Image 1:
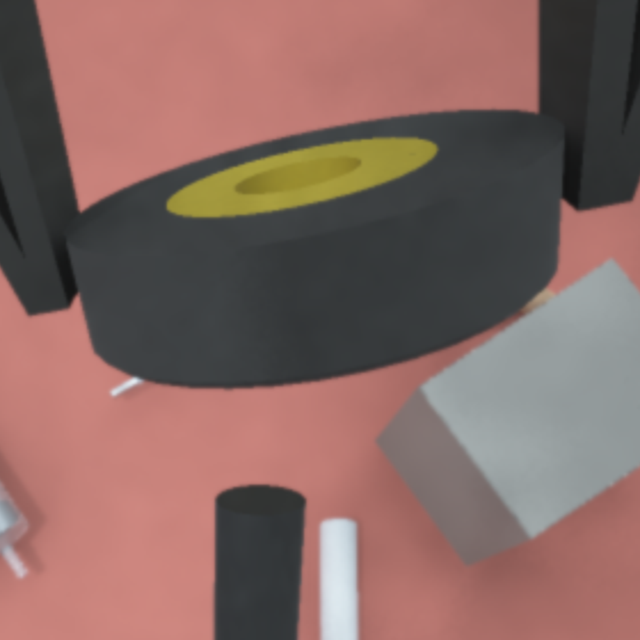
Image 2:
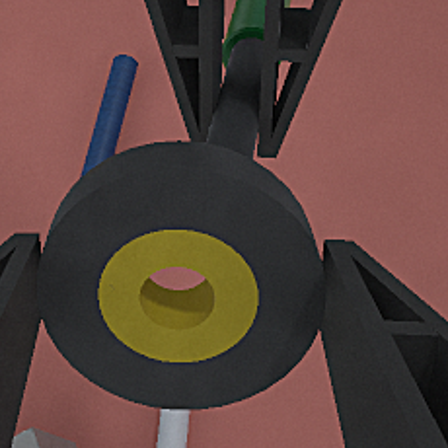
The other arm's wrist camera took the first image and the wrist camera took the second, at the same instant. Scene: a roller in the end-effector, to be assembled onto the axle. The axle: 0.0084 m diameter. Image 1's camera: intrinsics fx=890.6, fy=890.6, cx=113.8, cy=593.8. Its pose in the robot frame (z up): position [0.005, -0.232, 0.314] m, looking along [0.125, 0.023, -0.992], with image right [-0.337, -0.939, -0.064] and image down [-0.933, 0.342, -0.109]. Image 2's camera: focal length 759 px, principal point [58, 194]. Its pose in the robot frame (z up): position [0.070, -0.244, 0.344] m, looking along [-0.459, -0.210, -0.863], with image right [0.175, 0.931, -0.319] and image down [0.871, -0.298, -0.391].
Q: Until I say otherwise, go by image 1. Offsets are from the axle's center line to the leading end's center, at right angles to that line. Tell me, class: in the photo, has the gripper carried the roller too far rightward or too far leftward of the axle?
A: It has carried it too far rightward.
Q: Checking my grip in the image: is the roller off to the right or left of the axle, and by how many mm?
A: Right, 3.5 mm
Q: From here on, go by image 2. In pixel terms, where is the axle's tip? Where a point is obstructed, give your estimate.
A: [218, 195]
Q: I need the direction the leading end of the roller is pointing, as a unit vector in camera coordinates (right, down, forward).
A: [0.15, -0.44, 0.89]
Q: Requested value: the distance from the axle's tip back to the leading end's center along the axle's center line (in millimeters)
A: 18.1
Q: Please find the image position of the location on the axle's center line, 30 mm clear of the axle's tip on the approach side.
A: [188, 327]
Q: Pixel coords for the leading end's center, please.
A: [177, 261]
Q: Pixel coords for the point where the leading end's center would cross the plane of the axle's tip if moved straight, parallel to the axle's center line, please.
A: [197, 188]
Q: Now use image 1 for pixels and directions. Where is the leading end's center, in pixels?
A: [309, 298]
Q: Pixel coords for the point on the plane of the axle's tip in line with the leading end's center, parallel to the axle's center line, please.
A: [298, 503]
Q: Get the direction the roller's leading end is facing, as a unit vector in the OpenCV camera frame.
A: [0.22, 0.81, 0.55]
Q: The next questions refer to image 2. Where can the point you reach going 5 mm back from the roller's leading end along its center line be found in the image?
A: [177, 279]
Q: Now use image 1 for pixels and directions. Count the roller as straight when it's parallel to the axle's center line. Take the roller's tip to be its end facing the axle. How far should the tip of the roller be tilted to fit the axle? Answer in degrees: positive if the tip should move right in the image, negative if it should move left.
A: -9°
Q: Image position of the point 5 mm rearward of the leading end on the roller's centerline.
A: [303, 236]
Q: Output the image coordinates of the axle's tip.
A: [260, 499]
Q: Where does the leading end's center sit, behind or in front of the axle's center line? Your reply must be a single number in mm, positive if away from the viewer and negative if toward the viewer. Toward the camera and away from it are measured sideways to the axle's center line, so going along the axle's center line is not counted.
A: -0.7
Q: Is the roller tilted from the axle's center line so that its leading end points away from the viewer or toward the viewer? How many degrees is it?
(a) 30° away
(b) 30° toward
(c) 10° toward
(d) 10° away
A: d
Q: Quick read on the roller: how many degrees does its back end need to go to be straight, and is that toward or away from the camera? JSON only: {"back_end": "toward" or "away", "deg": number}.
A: {"back_end": "away", "deg": 10}
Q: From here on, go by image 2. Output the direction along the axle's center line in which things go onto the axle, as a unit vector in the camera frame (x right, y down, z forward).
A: [0.29, -0.57, 0.77]
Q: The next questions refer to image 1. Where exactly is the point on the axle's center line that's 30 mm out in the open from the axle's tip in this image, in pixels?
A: [273, 140]
